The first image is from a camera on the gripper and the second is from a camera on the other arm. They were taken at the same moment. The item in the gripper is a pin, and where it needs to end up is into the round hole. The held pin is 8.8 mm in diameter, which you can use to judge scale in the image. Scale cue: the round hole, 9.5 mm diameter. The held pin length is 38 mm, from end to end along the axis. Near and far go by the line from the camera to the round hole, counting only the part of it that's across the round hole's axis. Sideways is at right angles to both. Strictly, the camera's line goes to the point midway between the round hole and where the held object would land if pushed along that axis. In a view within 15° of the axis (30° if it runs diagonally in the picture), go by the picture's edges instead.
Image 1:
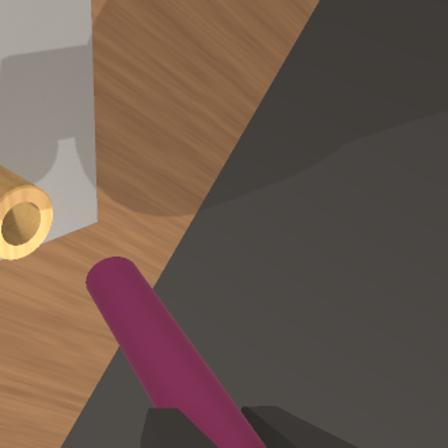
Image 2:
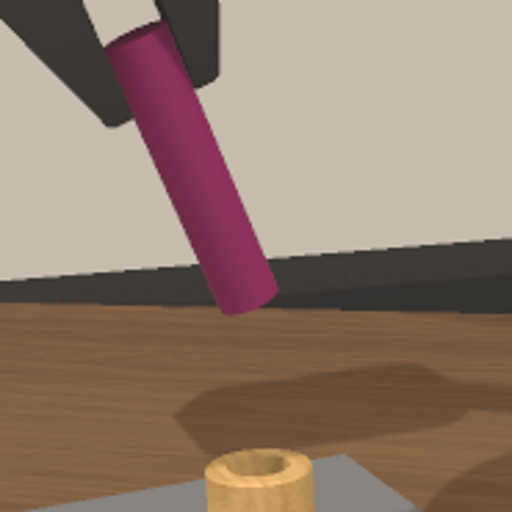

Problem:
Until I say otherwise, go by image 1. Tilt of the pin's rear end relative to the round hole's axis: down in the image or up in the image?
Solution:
Down
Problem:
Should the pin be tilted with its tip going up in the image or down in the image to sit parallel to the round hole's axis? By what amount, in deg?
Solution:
17° down
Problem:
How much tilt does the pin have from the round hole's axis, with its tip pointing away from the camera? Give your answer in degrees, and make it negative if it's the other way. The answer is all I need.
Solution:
13
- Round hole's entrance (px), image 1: [21, 223]
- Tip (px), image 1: [112, 278]
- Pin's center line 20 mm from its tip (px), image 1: [168, 366]
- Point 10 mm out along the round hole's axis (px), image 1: [53, 245]
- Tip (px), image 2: [249, 299]
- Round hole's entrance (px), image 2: [258, 465]
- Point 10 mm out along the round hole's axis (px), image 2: [254, 401]
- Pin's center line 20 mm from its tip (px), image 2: [192, 169]
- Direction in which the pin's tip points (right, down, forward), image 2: [0.37, 0.78, 0.51]
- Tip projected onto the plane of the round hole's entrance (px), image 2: [260, 463]
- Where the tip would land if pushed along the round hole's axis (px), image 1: [23, 219]
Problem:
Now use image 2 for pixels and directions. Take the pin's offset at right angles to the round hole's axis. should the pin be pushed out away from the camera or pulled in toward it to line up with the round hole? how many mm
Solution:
pulled in toward the camera, 1 mm
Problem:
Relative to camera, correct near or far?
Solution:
Near
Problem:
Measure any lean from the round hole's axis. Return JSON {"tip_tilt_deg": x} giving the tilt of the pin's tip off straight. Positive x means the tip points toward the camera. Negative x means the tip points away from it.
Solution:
{"tip_tilt_deg": -9}
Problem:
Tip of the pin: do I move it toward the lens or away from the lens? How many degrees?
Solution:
Toward the lens, 9°
